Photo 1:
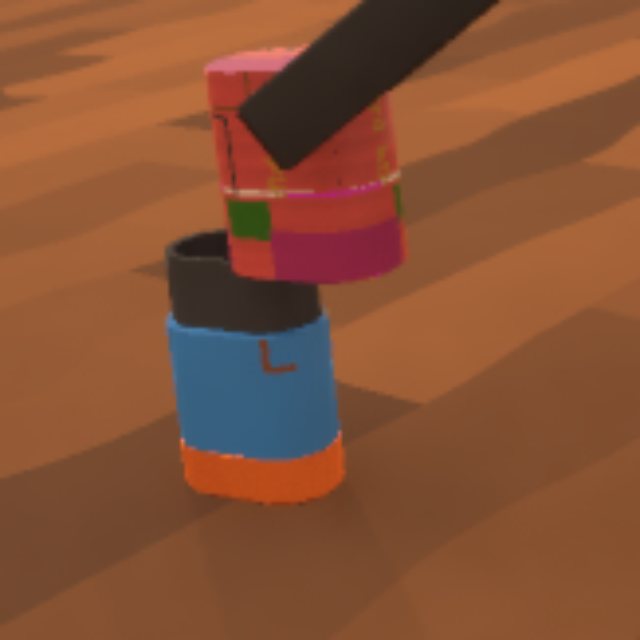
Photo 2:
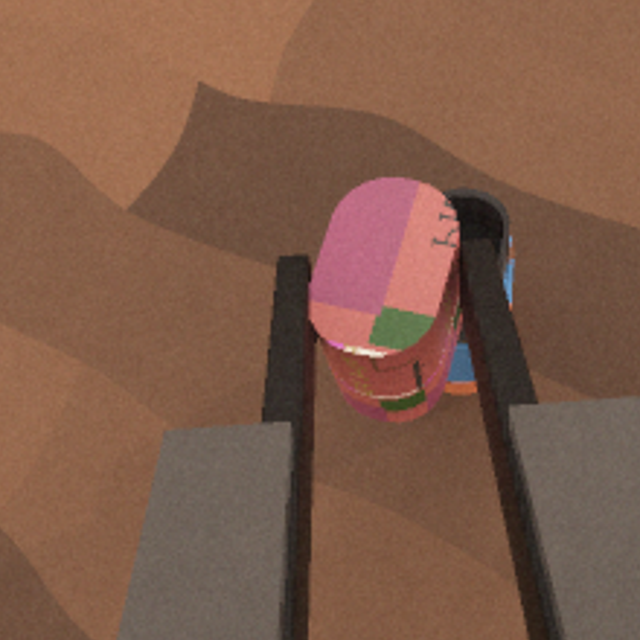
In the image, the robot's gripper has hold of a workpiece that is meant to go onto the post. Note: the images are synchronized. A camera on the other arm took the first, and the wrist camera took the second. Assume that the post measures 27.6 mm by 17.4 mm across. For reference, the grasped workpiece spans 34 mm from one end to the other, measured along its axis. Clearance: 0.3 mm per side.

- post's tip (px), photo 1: (238, 245)
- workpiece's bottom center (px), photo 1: (319, 262)
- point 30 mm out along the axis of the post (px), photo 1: (219, 77)
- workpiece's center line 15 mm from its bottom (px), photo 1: (308, 175)
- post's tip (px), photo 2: (458, 252)
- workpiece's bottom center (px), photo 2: (400, 344)
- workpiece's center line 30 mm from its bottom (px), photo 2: (385, 275)
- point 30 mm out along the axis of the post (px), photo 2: (453, 174)
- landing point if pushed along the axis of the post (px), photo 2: (400, 345)
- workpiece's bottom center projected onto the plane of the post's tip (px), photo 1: (319, 266)
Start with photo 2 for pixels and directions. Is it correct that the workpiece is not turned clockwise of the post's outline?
No
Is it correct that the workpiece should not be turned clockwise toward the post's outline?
Yes
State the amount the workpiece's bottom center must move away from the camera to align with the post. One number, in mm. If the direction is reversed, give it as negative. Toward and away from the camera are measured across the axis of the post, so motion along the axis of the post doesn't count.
17.2
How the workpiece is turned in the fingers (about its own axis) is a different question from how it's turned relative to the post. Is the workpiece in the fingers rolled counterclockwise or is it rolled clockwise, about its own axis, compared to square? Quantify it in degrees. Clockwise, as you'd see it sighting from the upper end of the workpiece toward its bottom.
clockwise, 20°
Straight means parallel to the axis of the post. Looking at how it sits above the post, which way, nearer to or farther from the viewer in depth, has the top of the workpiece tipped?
Away from the viewer
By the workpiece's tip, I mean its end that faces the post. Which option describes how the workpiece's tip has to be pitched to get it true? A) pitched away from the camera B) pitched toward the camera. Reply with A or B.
A
